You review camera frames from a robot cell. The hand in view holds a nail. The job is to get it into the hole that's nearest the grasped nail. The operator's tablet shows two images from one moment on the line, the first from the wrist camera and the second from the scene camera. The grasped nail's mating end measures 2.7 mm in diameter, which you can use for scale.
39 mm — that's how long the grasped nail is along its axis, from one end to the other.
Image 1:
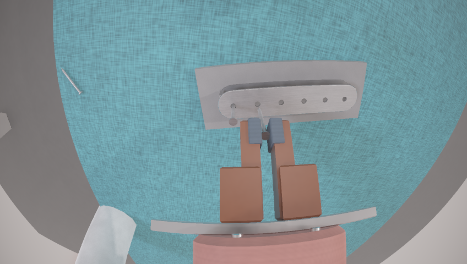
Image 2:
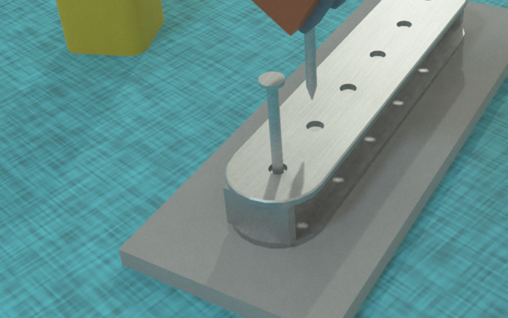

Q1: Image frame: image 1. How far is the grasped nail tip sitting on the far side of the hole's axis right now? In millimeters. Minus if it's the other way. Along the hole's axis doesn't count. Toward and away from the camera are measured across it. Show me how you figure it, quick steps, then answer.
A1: Image 1: tip at (258, 107), hole at (257, 104)
Image 2: tip at (312, 99), hole at (315, 126)
Let g be the gap along the axis, d the offset away from image 1's camera, and s the offset to the right in image 1
s ≈ 0.2 mm
In image 1 it looks 2.8 mm out along the axis: 0.42 g + 0.91 d = 2.8
In image 2 it looks 6.6 mm out along the axis: 0.81 g - 0.18 d + 0.56 s = 6.6
Solving: g = 7.9 mm, d = -0.6 mm
So: -0.6
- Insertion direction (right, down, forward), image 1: [0.00, -0.53, 0.85]
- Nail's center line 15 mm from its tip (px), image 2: (310, 47)
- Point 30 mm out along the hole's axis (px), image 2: (311, 21)
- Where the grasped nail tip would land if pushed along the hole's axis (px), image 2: (312, 125)
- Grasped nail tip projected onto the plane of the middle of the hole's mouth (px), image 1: (257, 103)
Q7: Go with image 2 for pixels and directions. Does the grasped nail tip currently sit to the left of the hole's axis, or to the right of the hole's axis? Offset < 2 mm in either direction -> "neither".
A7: neither
